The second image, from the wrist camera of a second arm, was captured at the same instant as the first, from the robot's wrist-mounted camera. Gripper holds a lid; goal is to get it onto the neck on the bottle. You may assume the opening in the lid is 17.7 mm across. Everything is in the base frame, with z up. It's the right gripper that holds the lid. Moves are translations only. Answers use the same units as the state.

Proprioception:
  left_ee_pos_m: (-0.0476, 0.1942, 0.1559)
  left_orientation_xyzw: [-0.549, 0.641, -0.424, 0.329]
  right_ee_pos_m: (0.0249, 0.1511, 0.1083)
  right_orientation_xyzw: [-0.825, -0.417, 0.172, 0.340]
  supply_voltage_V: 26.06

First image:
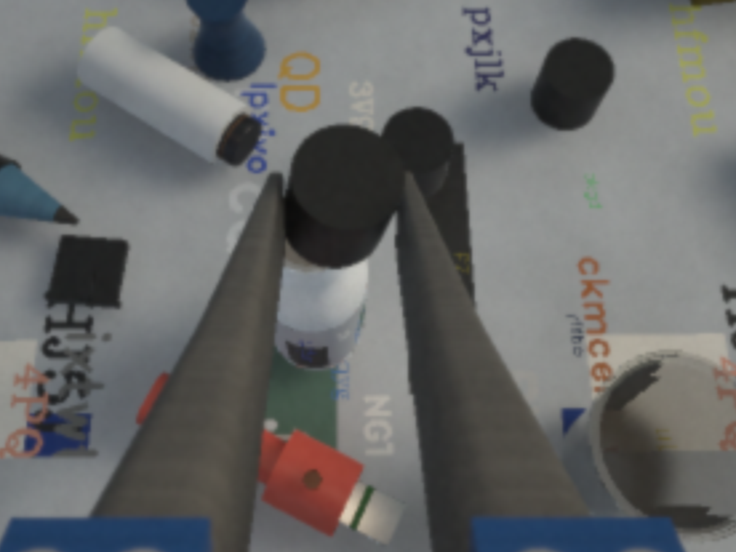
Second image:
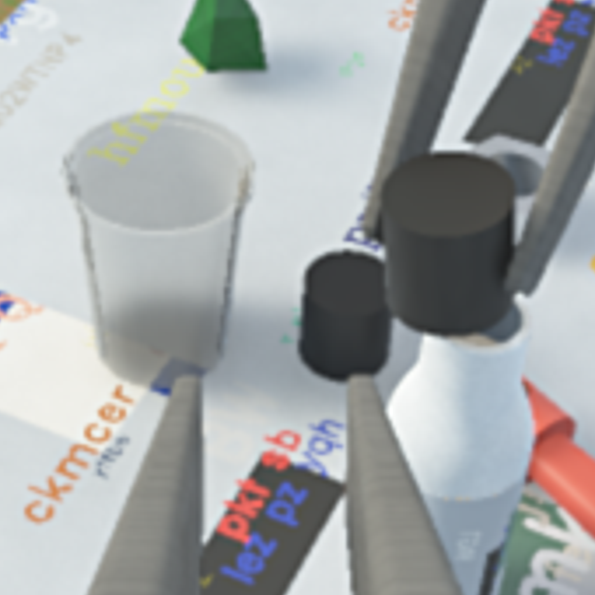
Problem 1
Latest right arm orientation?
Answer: [-0.825, -0.417, 0.172, 0.340]
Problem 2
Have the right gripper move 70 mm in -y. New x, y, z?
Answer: (0.0249, 0.0811, 0.1083)
